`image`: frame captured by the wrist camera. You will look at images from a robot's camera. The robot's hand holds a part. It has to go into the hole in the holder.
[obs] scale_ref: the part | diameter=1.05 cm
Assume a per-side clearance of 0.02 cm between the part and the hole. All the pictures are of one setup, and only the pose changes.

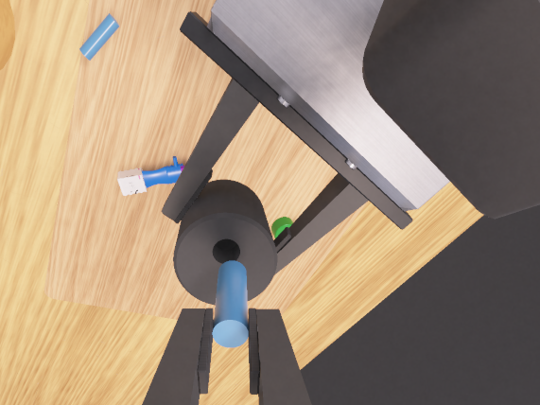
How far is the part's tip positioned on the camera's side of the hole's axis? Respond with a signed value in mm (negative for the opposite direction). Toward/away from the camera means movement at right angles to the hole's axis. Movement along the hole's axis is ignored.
-3.8
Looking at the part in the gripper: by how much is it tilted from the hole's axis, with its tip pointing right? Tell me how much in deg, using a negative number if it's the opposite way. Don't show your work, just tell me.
+3
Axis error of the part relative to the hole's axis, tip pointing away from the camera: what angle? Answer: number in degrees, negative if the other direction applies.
0
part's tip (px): [232, 273]

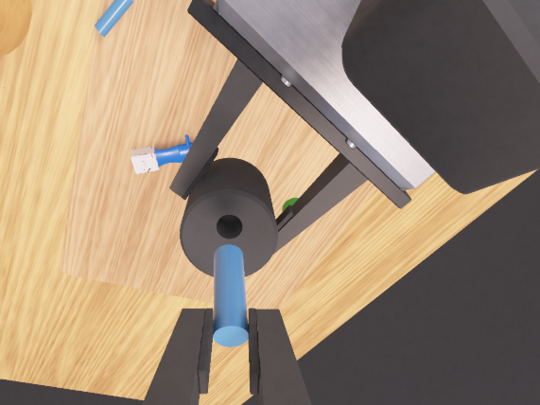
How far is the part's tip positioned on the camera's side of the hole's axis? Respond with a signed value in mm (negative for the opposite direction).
0.0
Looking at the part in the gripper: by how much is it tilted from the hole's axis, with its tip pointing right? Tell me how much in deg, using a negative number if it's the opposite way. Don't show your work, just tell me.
-2
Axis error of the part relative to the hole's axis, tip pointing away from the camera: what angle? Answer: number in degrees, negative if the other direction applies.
-11
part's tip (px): [228, 256]

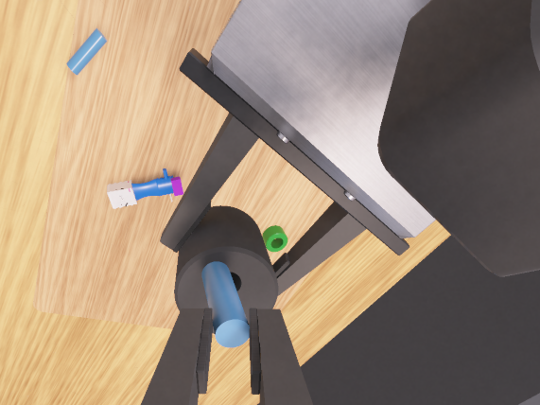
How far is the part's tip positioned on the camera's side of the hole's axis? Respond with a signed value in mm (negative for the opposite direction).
+6.6
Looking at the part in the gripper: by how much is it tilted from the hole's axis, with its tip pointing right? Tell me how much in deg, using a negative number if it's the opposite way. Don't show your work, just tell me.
-6
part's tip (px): [215, 274]

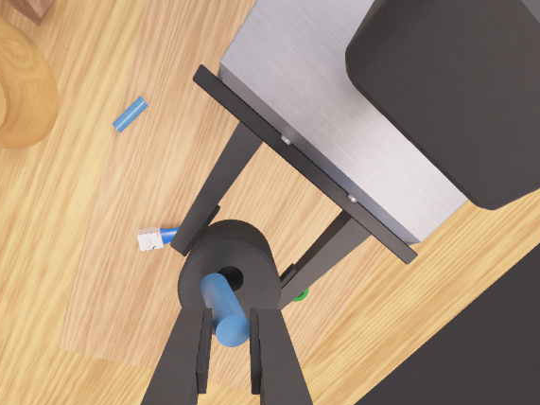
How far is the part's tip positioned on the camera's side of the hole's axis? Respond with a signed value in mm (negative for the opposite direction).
-1.4
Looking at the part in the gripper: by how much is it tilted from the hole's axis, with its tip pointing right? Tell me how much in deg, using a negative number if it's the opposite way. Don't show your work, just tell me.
-13
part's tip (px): [214, 286]

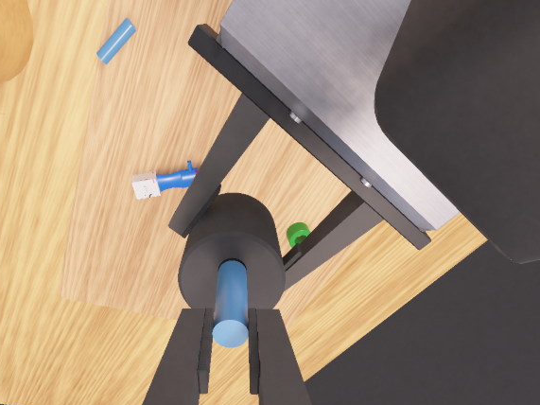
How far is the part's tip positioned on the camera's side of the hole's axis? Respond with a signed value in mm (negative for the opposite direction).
0.0
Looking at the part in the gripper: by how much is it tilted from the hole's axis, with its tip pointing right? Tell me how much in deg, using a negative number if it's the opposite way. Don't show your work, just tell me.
0
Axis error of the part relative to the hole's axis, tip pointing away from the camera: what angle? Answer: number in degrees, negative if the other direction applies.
0
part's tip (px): [232, 273]

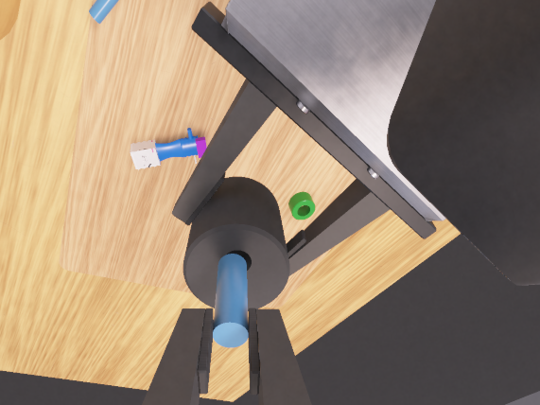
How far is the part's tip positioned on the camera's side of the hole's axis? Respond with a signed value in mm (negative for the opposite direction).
+1.2
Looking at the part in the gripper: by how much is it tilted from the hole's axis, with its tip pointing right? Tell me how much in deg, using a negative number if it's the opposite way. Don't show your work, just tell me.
0
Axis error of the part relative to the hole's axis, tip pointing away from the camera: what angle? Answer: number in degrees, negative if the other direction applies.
0
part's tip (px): [232, 265]

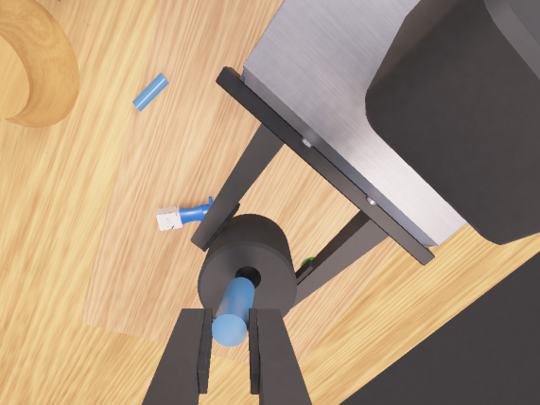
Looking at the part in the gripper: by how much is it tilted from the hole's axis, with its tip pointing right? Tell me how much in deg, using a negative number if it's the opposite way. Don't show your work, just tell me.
+3
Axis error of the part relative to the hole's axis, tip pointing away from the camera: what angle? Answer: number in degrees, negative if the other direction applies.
+6
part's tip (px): [240, 290]

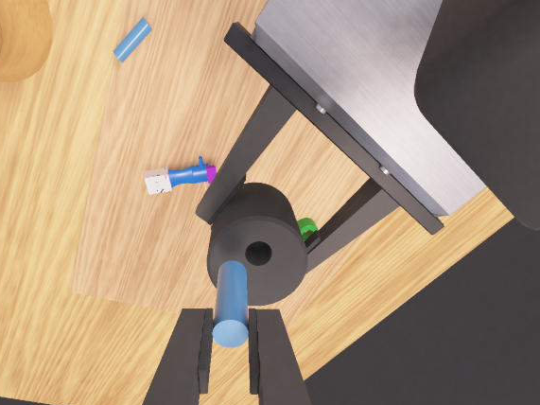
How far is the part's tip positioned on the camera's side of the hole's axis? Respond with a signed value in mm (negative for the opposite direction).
-0.7
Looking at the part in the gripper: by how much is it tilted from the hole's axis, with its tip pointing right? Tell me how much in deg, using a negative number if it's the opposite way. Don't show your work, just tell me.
0
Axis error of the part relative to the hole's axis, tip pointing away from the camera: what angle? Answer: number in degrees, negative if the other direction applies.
0
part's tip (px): [232, 273]
